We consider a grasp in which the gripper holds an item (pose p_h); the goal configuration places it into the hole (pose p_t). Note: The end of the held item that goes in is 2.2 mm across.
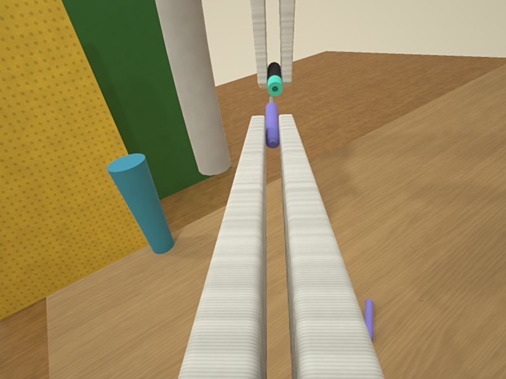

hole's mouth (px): (275, 89)
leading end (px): (271, 96)
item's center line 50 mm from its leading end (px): (272, 142)
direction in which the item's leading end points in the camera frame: [0.03, -0.68, 0.74]
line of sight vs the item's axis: 25.3 degrees
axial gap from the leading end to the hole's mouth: 10.7 mm
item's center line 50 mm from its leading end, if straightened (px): (272, 141)
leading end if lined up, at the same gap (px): (275, 96)
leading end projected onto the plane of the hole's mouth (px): (270, 88)
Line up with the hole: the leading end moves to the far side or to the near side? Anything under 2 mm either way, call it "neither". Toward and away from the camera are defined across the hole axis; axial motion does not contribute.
neither
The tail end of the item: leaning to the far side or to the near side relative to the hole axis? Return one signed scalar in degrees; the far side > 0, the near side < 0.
0.7
